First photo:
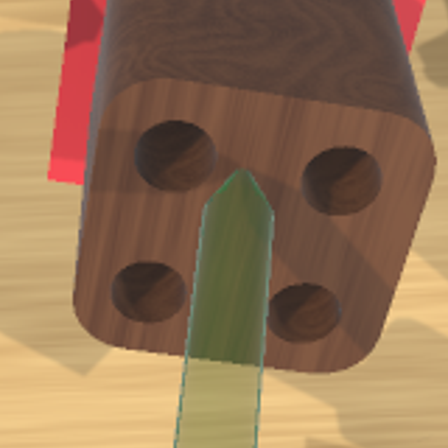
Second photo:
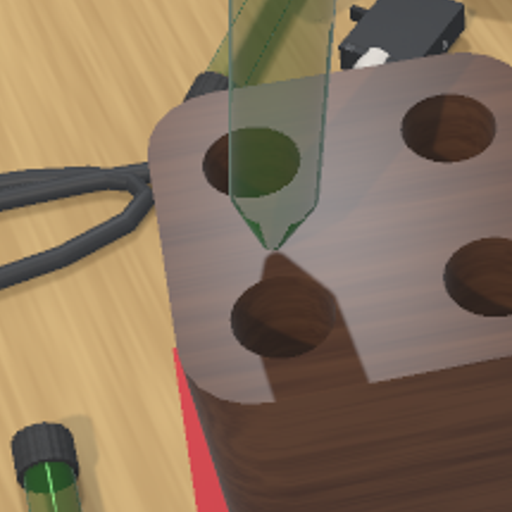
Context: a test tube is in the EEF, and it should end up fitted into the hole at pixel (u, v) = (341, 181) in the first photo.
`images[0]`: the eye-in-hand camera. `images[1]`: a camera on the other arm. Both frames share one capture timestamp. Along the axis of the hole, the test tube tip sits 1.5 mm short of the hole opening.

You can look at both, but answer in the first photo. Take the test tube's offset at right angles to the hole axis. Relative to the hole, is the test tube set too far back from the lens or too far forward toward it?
Too far forward toward the lens, 4 mm.
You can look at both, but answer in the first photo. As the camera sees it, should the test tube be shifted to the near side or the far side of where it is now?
the far side
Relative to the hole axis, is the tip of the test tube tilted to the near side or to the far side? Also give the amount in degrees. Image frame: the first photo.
near side, 7°
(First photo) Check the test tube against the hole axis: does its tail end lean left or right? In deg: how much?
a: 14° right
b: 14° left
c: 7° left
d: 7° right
c
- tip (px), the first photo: [242, 175]
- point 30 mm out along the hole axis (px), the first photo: [362, 303]
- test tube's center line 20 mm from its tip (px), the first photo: [232, 269]
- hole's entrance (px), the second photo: [251, 161]
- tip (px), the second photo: [271, 242]
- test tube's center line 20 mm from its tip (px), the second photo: [277, 122]
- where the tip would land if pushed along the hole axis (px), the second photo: [273, 250]
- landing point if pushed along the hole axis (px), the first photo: [241, 169]
